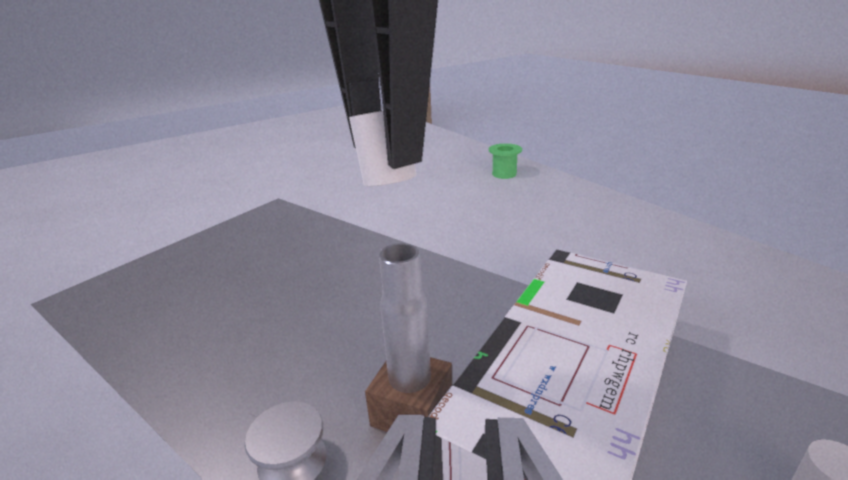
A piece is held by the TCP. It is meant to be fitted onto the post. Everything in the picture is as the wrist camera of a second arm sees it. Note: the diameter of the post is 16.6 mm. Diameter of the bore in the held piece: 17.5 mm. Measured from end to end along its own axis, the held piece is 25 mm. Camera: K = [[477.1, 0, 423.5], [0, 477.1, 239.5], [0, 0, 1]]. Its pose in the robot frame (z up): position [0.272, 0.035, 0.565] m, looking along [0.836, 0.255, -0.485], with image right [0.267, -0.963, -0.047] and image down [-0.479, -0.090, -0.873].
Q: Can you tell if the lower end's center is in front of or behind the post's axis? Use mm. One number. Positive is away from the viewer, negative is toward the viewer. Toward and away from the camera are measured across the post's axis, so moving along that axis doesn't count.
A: 2

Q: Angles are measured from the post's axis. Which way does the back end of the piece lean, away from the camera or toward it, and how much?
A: Away from the camera, 13.9 degrees.

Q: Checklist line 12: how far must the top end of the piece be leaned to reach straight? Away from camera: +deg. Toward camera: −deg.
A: -13.9°

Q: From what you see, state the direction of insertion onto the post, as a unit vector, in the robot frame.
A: [0.00, 0.00, -1.00]

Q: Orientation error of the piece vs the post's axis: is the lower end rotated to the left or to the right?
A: right

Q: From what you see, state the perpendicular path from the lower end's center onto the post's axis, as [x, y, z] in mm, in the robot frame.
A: [-1.4, -1.7, 0.0]

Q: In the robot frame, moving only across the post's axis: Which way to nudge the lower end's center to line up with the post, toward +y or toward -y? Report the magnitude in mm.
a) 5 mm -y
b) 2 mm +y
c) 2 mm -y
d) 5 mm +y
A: c
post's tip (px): (399,252)
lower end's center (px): (390,180)
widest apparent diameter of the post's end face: 41 px
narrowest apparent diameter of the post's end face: 21 px
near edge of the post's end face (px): (400,263)
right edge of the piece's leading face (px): (416,175)
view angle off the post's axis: 59.7°
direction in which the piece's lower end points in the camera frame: [0.17, 0.95, 0.27]
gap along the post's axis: 31 mm
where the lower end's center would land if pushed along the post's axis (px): (396,250)
